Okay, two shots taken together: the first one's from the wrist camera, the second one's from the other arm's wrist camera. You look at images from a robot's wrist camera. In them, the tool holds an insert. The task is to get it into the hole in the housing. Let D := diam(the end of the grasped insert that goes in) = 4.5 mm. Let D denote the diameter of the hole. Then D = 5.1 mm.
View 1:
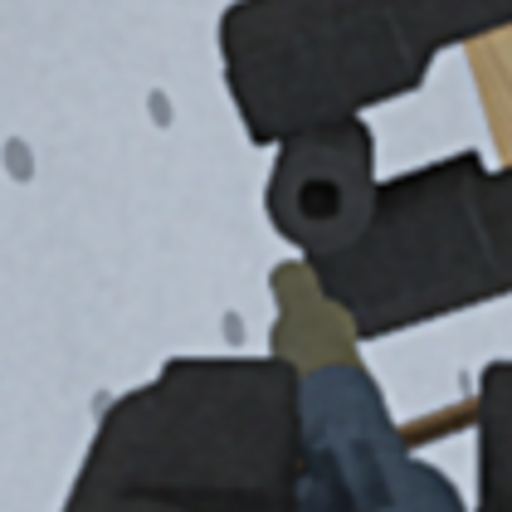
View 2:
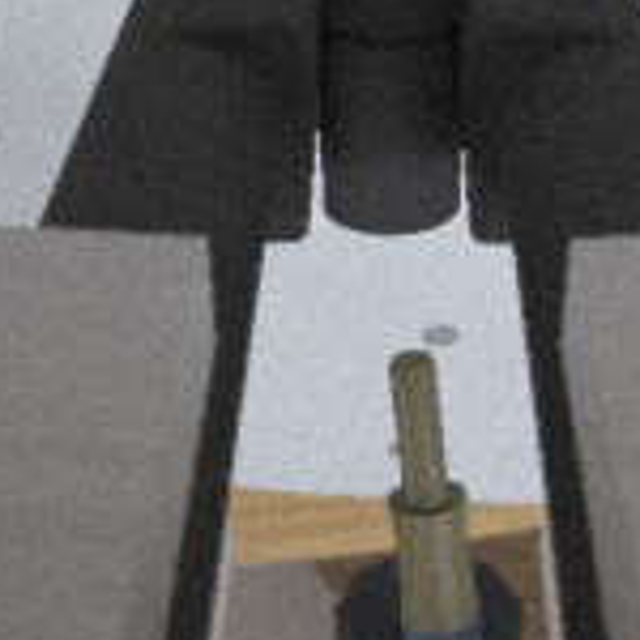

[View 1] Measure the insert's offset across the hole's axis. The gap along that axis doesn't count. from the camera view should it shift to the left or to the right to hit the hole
to the right
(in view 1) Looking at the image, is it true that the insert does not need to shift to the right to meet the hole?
No
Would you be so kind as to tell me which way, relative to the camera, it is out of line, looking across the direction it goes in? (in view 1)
Away from the camera
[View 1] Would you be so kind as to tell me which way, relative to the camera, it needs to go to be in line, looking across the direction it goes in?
Toward the camera
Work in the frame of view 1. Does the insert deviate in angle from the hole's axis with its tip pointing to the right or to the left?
left
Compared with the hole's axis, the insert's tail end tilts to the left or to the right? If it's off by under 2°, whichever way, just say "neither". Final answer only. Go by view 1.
right
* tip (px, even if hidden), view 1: [290, 277]
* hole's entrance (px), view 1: [318, 200]
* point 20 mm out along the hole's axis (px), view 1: [308, 258]
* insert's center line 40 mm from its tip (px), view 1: [356, 465]
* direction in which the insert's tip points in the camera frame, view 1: [-0.18, -0.29, 0.94]
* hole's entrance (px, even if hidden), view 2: [391, 204]
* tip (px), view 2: [411, 357]
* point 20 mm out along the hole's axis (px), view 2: [392, 391]
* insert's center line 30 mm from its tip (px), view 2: [439, 610]
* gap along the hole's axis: 18.0 mm
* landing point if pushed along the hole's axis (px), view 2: [410, 190]
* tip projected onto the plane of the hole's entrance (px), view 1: [301, 224]
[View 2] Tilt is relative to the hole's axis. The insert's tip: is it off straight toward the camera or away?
Away, by 9.2°.
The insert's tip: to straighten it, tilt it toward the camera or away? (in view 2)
Toward, by 9.2°.
